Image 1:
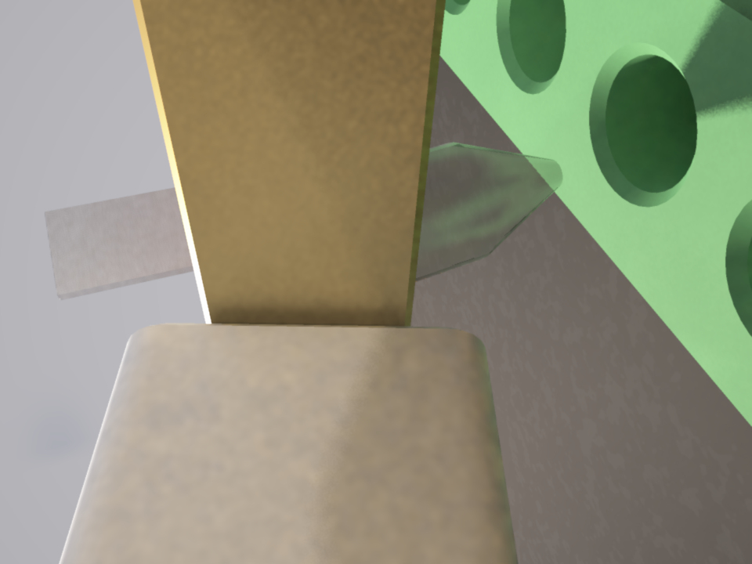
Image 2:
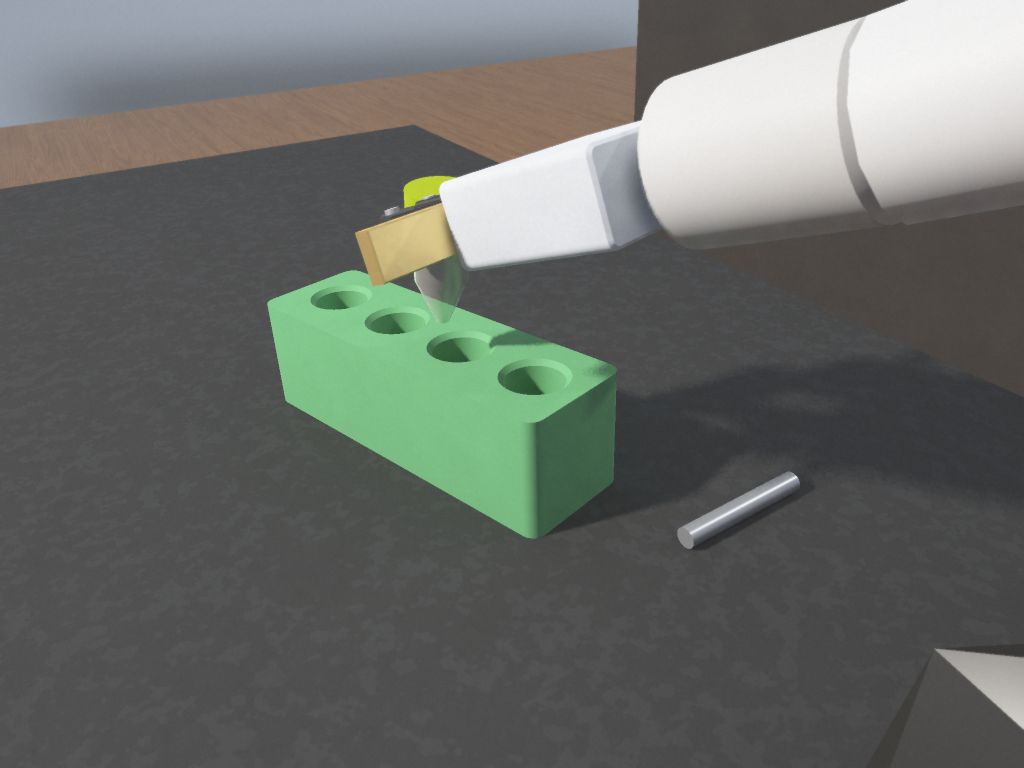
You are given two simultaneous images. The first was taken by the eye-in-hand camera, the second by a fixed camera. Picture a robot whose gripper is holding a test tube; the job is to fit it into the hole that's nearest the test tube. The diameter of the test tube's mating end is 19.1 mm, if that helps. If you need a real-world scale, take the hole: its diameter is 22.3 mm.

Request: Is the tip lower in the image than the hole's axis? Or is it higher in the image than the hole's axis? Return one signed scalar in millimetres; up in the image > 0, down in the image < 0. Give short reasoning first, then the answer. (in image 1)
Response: Tip at (553, 173), hole at (637, 127)
Gap along the axis ≈ 13.1 mm
Pushed straight in, it lands at (620, 159)
Its miss has a component of 27.8 px down in the image
Scale that way ≈ 6.04 px/mm
Offset = 27.8 / 6.04 = 4.6 mm
So: -4.6
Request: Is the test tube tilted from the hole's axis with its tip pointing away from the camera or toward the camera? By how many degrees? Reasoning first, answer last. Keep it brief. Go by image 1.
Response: If it were straight, the test tube would be seen about 59° from end-on
It's seen about 56° from end-on
Its tail end leans 59 - 56 = 3° toward the camera, so its tip points away from the camera
So: 3° away
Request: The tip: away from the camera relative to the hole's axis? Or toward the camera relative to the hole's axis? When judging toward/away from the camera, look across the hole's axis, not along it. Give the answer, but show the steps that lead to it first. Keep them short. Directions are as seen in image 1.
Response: Image 1: tip at (553, 173), hole at (637, 127)
Image 2: tip at (442, 320), hole at (461, 345)
Let g be the gap along the axis, d the offset away from image 1's camera, and s the offset downward in image 1
s ≈ 4.6 mm
In image 1 it looks 13.7 mm out along the axis: 0.79 g + 0.61 d - 0.01 s = 13.7
In image 2 it looks -6.0 mm across the axis (right is positive): -0.99 d - 0.1 s = -6.0
Solving: g = 13.1 mm, d = 5.6 mm
So: away
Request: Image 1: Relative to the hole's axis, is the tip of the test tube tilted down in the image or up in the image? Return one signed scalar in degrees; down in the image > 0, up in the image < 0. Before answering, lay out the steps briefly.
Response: Tip at (553, 173)
20 mm back along its center line: (448, 206)
If it were straight, that would be at (443, 196)
The difference has a component of 10.5 px down in the image
At about 6.34 px/mm, that's 10.5 / 6.34 = 1.7 mm
Its tail end leans asin(1.7 / 20) = 5° that way, so its tip points up in the image
So: -5
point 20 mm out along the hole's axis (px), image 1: (528, 149)
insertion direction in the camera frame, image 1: [0.94, -0.23, 0.26]
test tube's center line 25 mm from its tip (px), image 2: (440, 258)
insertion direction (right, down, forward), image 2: [0.04, 0.87, 0.48]
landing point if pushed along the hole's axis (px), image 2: (445, 351)
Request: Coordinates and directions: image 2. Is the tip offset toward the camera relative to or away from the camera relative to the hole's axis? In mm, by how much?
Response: 3.9 mm toward
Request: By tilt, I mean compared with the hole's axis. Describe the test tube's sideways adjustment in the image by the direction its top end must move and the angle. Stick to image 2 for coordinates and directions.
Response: Left, 2°
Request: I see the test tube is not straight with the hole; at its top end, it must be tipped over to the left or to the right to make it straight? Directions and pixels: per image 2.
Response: It must be tipped to the left.
